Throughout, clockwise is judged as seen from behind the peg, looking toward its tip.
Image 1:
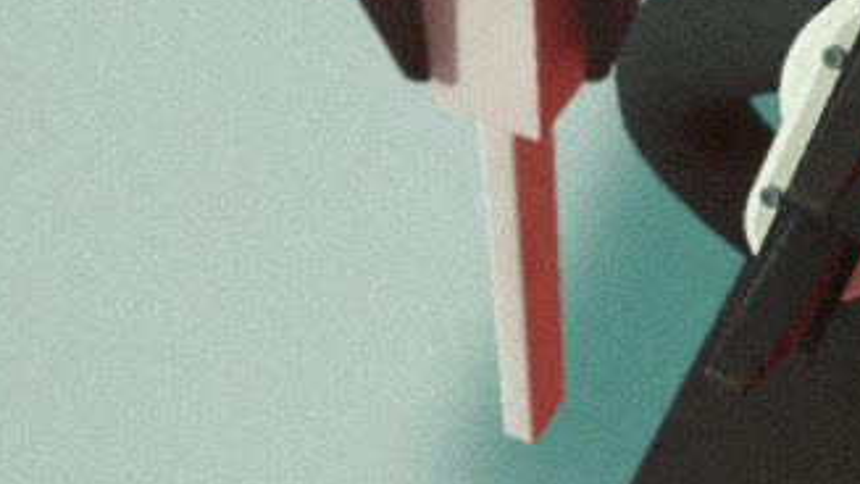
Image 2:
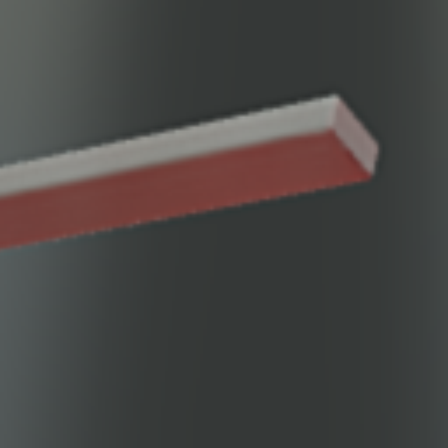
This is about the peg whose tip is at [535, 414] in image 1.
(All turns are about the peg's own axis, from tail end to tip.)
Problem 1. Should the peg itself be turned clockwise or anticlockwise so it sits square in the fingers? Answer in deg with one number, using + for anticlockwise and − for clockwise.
25

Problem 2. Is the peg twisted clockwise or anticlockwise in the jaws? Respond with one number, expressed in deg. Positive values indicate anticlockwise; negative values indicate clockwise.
-25

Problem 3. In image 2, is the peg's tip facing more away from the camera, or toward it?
toward
